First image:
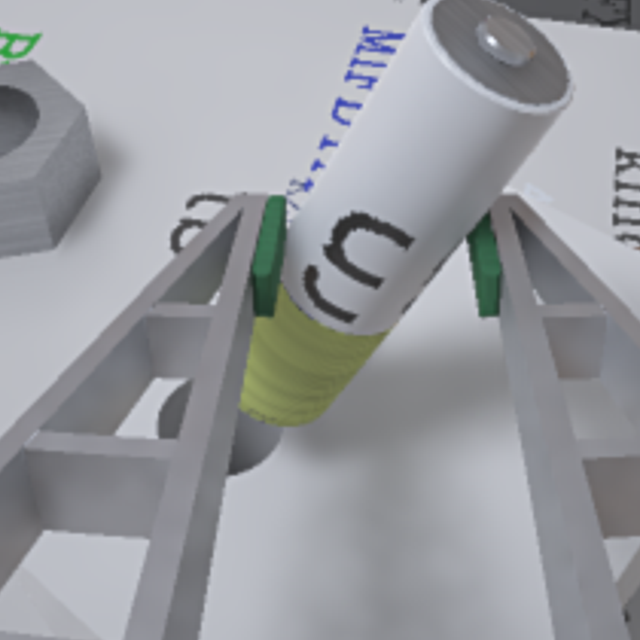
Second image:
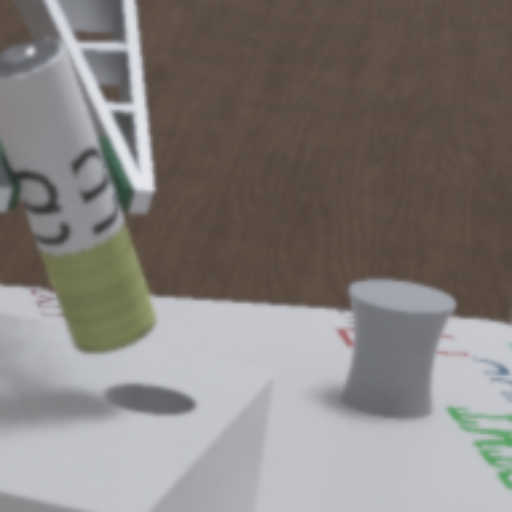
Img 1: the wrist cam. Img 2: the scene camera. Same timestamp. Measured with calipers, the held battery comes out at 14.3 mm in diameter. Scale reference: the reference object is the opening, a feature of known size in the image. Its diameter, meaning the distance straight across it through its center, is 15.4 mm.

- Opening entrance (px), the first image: x=220, y=422
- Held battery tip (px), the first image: x=273, y=372
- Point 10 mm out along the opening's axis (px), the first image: x=210, y=375
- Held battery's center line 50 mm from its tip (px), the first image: x=501, y=46
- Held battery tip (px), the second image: x=115, y=333
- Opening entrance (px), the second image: x=149, y=399
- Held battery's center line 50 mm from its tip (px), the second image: x=20, y=58
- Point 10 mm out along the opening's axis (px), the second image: x=157, y=341
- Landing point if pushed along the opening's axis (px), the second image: x=107, y=398
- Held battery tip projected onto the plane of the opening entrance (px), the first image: x=280, y=426

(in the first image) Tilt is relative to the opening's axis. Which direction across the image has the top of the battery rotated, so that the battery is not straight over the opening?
Right

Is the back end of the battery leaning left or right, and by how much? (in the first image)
Right, 25°

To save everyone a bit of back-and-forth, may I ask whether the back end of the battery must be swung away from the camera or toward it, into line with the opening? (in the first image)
Away

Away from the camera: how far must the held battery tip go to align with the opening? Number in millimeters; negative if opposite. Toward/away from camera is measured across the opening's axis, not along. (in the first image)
2

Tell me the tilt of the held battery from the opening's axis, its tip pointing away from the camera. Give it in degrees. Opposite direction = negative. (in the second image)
10

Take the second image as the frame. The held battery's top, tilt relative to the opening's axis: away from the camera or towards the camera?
Towards

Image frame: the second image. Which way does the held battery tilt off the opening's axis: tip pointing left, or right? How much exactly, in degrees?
Right, 23°

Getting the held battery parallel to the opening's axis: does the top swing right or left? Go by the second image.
Right
